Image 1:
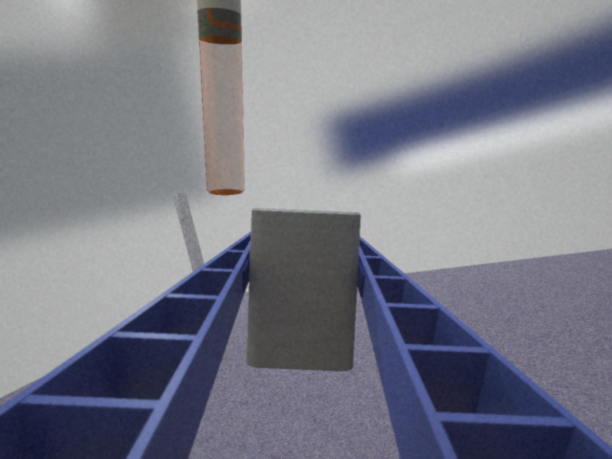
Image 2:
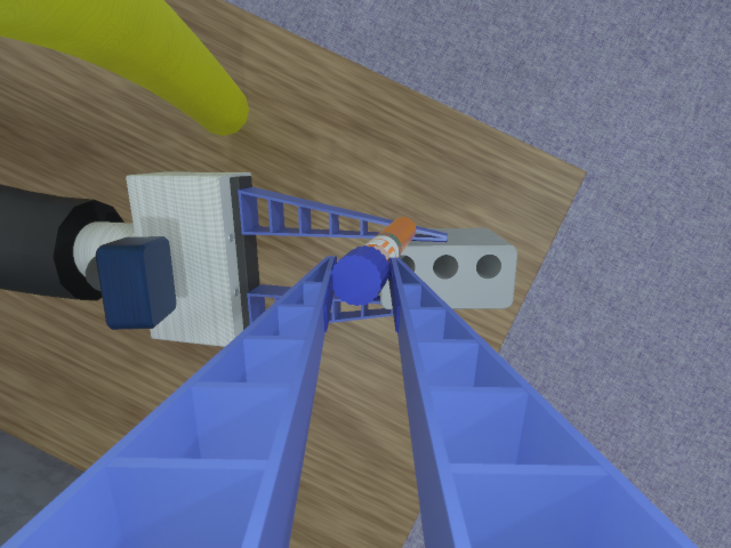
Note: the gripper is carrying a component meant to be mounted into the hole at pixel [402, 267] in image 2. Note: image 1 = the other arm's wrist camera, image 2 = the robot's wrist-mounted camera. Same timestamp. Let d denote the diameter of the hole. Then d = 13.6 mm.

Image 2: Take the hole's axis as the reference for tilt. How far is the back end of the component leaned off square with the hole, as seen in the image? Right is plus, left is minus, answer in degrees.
-13.6°
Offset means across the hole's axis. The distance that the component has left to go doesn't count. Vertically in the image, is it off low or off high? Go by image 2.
High
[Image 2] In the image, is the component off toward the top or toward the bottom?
Top
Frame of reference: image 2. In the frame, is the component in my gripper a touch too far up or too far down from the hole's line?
up
